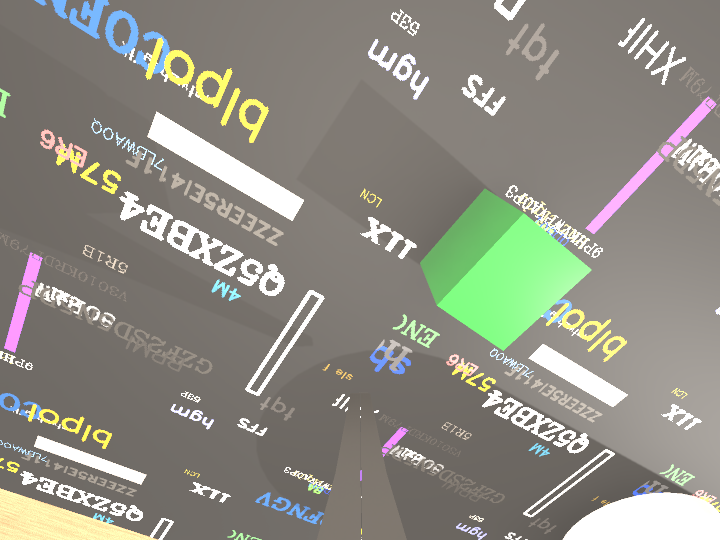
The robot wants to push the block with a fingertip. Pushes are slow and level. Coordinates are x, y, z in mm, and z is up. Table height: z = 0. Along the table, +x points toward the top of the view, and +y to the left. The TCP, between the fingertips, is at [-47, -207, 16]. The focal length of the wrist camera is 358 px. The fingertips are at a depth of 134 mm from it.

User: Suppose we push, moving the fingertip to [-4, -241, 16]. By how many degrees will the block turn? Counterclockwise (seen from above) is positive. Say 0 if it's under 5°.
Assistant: 0

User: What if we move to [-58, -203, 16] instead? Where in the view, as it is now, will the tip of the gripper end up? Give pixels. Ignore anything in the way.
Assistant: [349, 418]

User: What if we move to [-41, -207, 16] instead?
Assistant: [360, 385]

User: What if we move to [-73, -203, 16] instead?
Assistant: [350, 446]

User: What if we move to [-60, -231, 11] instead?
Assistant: [420, 413]
